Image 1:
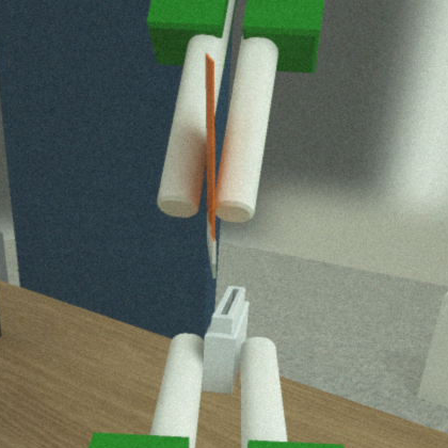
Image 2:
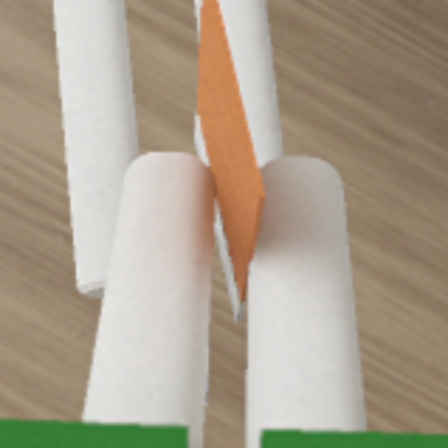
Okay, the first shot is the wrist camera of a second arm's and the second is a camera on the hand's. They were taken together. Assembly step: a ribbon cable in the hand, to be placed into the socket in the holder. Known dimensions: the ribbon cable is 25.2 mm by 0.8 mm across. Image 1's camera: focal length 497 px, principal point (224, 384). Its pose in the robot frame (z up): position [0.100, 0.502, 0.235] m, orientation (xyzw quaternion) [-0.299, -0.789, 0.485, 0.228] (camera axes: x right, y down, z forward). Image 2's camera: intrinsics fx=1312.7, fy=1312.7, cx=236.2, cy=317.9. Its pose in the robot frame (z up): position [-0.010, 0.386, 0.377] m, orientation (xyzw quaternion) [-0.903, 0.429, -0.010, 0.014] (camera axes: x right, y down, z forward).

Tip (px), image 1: (211, 259)
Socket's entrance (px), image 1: (230, 300)
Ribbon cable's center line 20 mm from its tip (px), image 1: (210, 186)
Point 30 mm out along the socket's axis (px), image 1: (237, 196)
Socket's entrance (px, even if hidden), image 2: (177, 280)
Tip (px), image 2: (218, 229)
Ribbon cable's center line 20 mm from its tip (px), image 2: (223, 176)
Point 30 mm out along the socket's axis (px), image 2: (168, 252)
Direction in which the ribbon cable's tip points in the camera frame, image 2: [-0.04, 0.24, 0.97]
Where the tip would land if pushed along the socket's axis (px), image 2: (218, 243)
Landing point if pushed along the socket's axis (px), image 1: (209, 303)

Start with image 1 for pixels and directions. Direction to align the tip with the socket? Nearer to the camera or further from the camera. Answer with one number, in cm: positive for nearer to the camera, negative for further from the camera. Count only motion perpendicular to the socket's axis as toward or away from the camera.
-0.46

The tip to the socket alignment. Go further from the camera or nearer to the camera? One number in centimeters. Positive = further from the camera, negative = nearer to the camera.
0.46

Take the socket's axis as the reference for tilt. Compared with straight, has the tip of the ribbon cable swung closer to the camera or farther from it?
farther

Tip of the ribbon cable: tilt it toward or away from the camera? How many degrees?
Toward, 9°

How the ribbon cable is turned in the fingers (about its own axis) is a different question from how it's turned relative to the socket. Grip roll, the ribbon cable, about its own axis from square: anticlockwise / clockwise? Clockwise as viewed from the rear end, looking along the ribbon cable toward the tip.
Anticlockwise

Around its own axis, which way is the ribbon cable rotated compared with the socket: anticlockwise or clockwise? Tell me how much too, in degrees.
14° anticlockwise

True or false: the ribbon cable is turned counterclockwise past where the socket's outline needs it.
True

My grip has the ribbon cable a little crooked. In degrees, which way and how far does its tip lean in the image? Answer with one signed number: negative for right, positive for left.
-3°

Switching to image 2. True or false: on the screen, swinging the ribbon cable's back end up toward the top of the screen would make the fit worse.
True

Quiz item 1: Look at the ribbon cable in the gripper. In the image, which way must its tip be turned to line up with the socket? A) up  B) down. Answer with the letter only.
A
